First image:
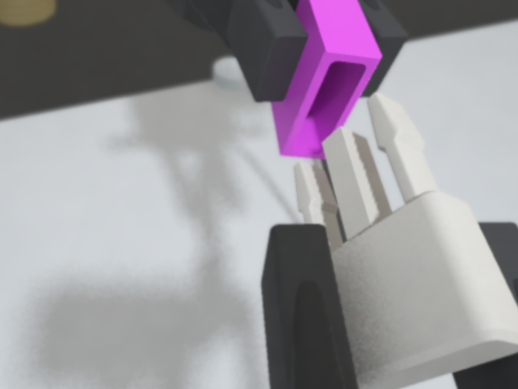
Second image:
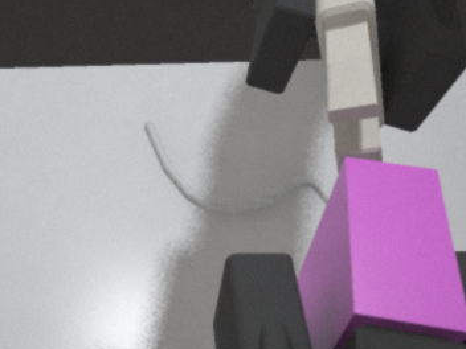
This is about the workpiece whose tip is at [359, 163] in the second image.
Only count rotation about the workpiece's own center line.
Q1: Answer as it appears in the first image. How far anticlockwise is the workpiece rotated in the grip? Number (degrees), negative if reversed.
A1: -31
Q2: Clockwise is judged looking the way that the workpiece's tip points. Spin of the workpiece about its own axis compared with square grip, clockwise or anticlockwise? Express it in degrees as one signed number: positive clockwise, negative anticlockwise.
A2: 31
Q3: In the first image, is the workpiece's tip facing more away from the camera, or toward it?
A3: away
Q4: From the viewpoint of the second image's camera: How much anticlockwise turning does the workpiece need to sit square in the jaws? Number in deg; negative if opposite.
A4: -31
